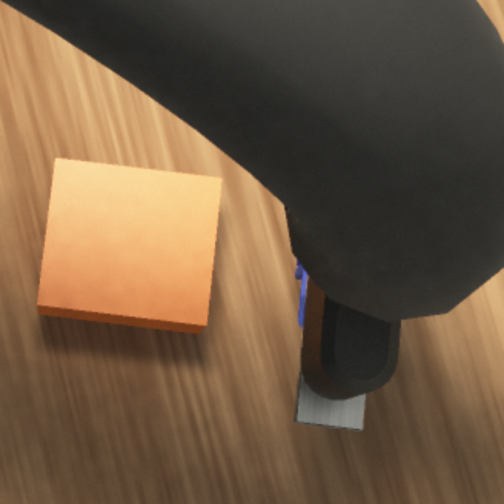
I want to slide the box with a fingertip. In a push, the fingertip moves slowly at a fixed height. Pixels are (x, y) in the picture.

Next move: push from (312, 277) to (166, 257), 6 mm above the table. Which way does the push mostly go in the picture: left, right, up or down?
left

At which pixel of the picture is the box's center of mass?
(128, 247)

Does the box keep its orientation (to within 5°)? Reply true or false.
true
